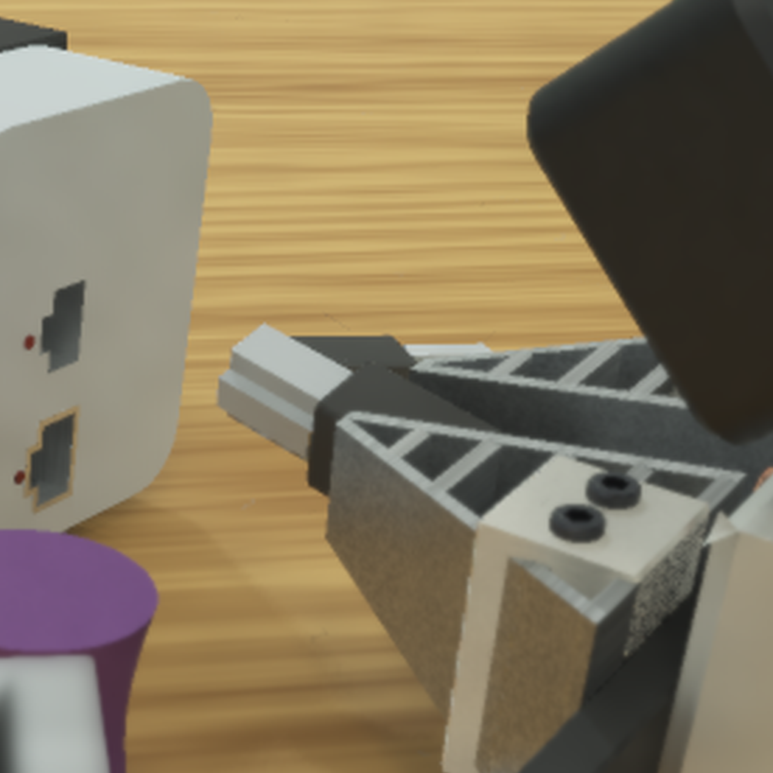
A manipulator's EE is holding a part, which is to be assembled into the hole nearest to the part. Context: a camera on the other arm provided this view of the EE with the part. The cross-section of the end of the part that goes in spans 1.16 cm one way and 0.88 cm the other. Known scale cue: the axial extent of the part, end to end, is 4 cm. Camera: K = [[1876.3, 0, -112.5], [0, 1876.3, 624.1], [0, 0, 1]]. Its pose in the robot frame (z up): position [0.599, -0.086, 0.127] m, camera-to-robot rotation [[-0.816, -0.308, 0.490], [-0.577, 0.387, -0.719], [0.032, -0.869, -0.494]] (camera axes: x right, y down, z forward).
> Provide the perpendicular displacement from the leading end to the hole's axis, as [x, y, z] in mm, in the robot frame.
[0.5, 4.1, -0.3]
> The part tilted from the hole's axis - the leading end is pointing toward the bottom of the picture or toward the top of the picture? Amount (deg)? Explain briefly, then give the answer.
Leading end at (243, 369)
10 mm back along its center line: (305, 404)
If it were straight, that would be at (310, 390)
The difference has a component of 14.3 px toward the bottom of the picture
At about 7.95 px/mm, that's 14.3 / 7.95 = 1.8 mm
Its rear end leans asin(1.8 / 10) = 10° that way, so its leading end points toward the top of the picture
So: up, 10°
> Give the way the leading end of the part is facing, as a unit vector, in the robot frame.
[0.97, -0.17, 0.17]
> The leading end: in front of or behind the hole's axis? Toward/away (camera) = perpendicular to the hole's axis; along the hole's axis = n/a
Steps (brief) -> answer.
Leading end at (243, 369), hole at (66, 326)
Gap along the axis ≈ 26.0 mm
Pushed straight in, it lands at (85, 317)
Its miss has a component of 14.6 px away from the viewer
Scale that way ≈ 3.98 px/mm
Offset = 14.6 / 3.98 = 3.7 mm
So: behind
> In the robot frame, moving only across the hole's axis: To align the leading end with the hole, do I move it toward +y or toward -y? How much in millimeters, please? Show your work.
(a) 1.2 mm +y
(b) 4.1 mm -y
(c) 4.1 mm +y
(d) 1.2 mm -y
Move toward the bottom of the picture ≈ 1.9 mm, along [0.05, 0.41, -0.91]
Move away from the viewer ≈ -3.7 mm, along [-0.11, -0.90, -0.41]
y: 1.9 × 0.41 + -3.7 × -0.9 = 4.1 mm
So: c
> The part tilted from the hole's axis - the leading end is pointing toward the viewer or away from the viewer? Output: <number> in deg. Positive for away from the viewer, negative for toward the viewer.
-2
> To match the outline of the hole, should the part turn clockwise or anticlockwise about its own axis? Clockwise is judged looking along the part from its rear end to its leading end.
clockwise
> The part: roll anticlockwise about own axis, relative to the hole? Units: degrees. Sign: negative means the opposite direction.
20
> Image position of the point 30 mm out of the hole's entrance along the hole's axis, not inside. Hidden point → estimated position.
(252, 387)
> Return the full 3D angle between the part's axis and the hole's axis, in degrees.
10°
